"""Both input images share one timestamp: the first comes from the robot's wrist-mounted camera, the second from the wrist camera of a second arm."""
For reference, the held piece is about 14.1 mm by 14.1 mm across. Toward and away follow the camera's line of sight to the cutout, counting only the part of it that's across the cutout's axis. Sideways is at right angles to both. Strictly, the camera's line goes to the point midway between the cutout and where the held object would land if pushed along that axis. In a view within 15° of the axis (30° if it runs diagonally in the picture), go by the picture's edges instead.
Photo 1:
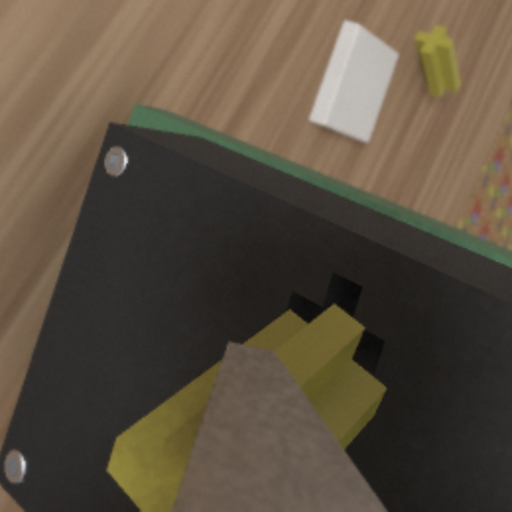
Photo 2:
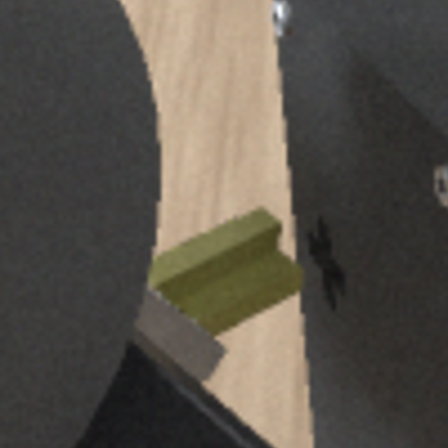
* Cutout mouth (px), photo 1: (331, 331)
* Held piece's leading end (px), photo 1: (330, 360)
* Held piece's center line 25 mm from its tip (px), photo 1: (189, 490)
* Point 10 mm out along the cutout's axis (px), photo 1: (294, 341)
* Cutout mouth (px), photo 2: (326, 263)
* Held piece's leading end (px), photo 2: (269, 253)
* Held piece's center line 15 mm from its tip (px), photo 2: (184, 296)
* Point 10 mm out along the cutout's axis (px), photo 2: (261, 282)
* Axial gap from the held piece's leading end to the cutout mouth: 9 mm
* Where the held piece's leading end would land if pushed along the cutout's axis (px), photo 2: (325, 238)
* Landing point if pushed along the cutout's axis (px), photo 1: (359, 349)

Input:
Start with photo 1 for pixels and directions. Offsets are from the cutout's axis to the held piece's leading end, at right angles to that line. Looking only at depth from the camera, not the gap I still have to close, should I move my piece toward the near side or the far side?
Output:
Toward the far side.

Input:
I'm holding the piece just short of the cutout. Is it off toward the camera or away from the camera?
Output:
It's off toward the camera.

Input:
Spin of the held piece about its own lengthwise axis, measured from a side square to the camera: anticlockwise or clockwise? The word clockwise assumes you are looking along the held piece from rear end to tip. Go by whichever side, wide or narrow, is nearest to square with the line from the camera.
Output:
Anticlockwise

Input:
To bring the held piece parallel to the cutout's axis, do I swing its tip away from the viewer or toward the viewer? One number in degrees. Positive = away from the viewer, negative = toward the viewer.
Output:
13

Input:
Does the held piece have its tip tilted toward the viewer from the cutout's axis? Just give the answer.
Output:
Yes

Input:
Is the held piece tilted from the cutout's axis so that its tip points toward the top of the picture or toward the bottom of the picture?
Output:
Up

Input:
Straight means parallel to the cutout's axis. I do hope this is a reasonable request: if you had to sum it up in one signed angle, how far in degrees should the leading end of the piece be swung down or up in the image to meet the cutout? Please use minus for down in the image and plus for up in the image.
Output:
-14°

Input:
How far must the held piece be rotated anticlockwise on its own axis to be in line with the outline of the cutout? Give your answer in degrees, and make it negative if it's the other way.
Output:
12
